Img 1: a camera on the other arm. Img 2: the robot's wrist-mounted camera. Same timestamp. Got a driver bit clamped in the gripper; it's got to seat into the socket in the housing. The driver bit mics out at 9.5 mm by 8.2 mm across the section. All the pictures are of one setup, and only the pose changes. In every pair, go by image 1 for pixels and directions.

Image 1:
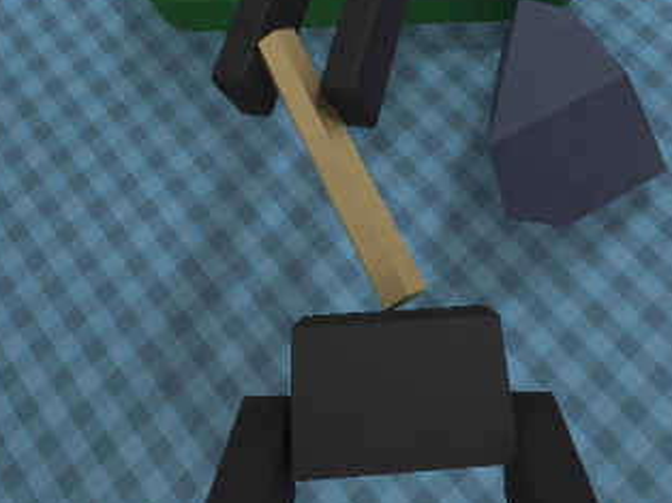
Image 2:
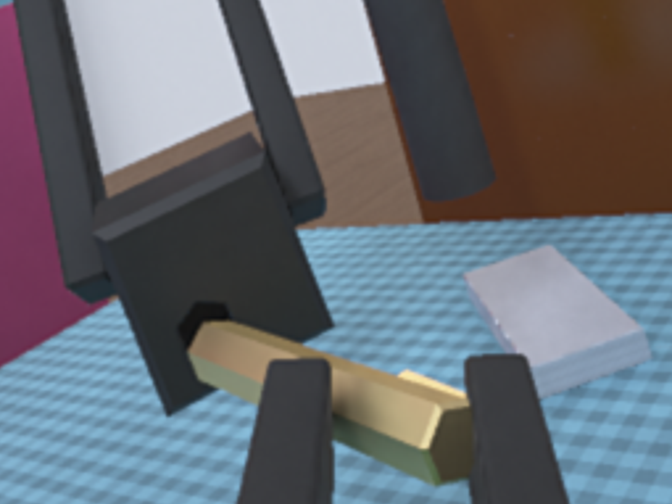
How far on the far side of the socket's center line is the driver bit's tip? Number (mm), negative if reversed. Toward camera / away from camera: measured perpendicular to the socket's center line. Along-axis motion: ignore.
1.5

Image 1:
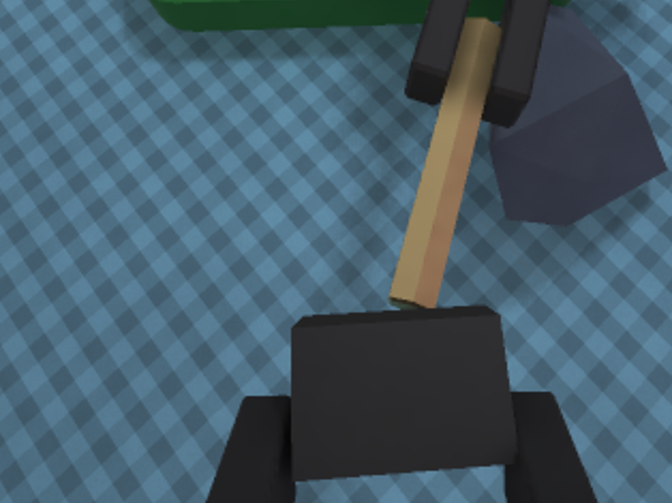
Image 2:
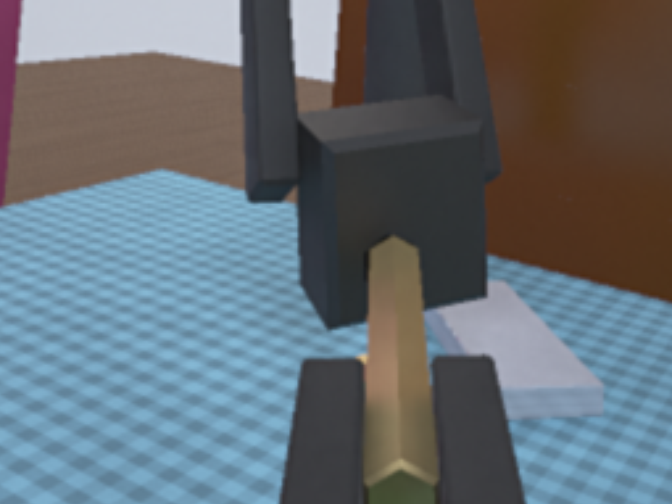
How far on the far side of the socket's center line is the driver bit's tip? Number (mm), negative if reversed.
-1.5
